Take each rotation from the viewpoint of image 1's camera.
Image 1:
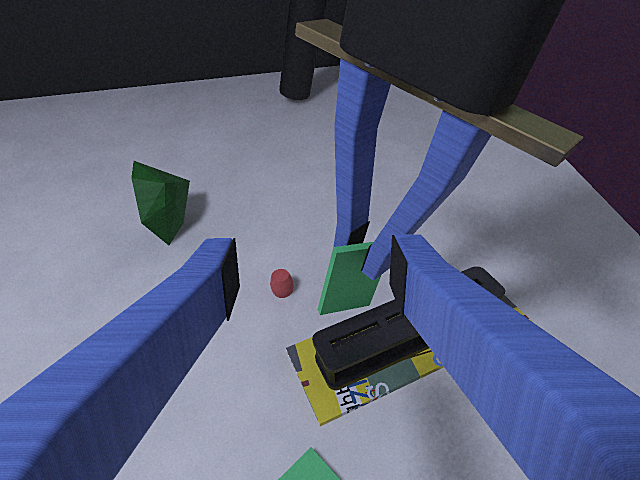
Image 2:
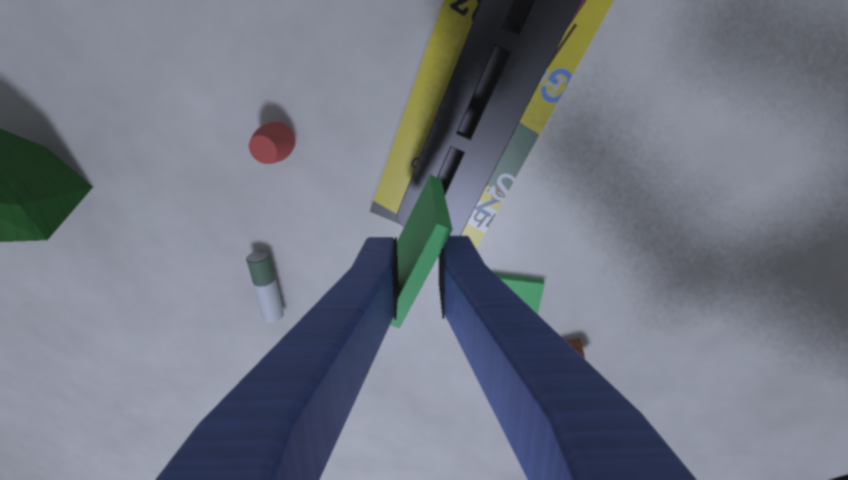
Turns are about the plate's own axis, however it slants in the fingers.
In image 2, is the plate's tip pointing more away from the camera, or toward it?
away
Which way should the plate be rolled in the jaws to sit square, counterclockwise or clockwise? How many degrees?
26° counterclockwise
